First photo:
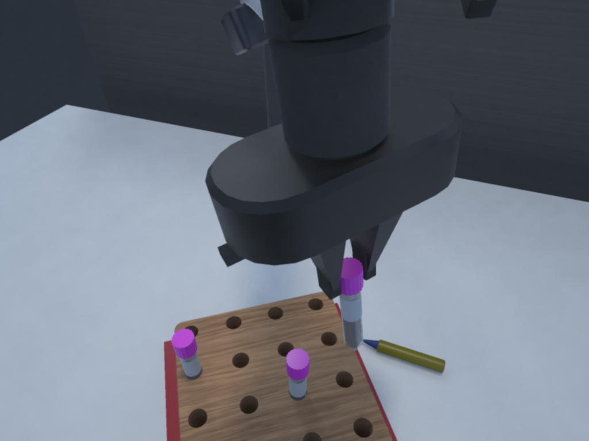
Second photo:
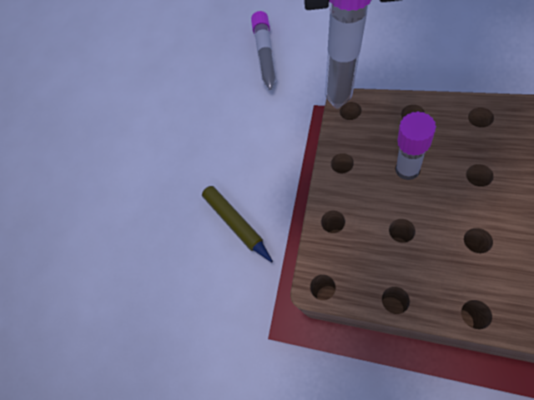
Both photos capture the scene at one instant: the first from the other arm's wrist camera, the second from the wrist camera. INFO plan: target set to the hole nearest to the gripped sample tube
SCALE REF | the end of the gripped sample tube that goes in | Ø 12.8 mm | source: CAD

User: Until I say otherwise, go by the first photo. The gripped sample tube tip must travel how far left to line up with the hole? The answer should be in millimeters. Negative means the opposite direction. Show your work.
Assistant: Tip at (354, 348), hole at (344, 379)
Gap along the axis ≈ 51.0 mm
Pushed straight in, it lands at (348, 385)
Its miss has a component of 4.7 px right
Scale that way ≈ 1.33 px/mm
Offset = 4.7 / 1.33 = 3.5 mm
Final answer: 3.5
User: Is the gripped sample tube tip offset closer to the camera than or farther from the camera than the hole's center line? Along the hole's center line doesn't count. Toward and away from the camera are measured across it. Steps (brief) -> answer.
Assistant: The first photo: tip at (354, 348), hole at (344, 379)
The second photo: tip at (337, 105), hole at (342, 163)
Let g be the gap along the axis, d the offset away from the first photo's camera, and s the offset to the right in the first photo
s ≈ 3.6 mm
In the first photo it looks 20.5 mm out along the axis: 0.48 g + 0.88 d - 0.01 s = 20.5
In the second photo it looks 28.4 mm out along the axis: 0.45 g - 0.67 d + 0.59 s = 28.4
Solving: g = 51.4 mm, d = -4.7 mm
Final answer: closer
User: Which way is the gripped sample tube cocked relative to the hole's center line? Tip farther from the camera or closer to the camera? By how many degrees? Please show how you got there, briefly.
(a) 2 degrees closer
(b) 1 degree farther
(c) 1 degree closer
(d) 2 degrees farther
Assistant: If it were straight, the gripped sample tube would be seen about 33° from end-on
It's seen about 31° from end-on
Its back end leans 33 - 31 = 2° closer to the camera, so its tip points farther from the camera
Final answer: d
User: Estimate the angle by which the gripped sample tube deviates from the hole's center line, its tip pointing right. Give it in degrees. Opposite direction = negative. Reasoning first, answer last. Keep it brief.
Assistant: Tip at (354, 348)
50 mm back along its center line: (350, 304)
If it were straight, that would be at (361, 302)
The difference has a component of 10.2 px left
At about 1.69 px/mm, that's 10.2 / 1.69 = 6.0 mm
Its back end leans asin(6.0 / 50) = 7° that way, so its tip points right
Final answer: 7
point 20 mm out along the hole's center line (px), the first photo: (346, 365)
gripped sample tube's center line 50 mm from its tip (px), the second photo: (346, 32)
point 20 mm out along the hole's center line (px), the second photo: (340, 147)
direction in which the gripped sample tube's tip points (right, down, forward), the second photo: [0.10, 0.35, 0.93]
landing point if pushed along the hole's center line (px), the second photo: (342, 154)
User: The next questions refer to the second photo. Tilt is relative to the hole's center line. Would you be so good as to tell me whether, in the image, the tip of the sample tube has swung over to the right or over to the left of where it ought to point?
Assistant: It has swung 7° over to the left.
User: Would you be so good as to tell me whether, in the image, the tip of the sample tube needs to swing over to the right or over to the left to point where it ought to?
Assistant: It needs to swing 7° over to the right.
